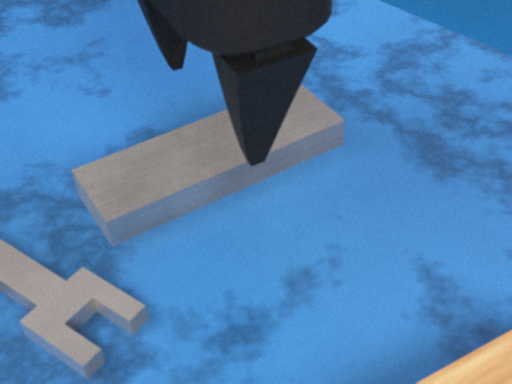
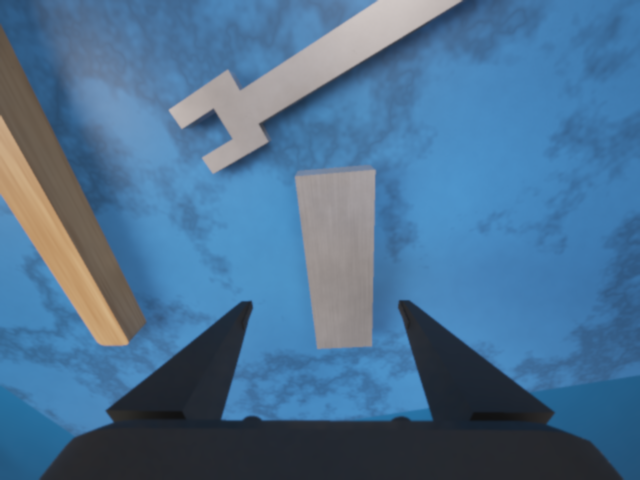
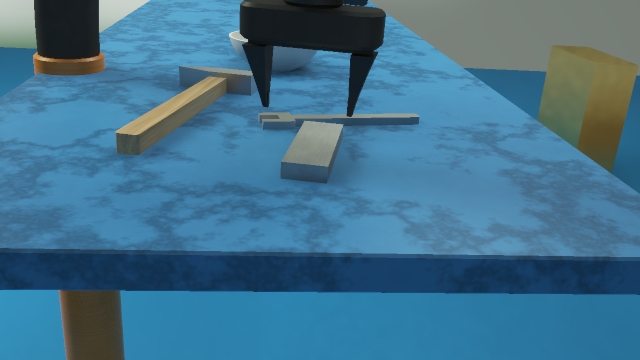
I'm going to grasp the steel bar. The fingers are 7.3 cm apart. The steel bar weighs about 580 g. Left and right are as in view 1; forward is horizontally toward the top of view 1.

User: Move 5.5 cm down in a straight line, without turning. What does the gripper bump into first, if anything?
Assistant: The table
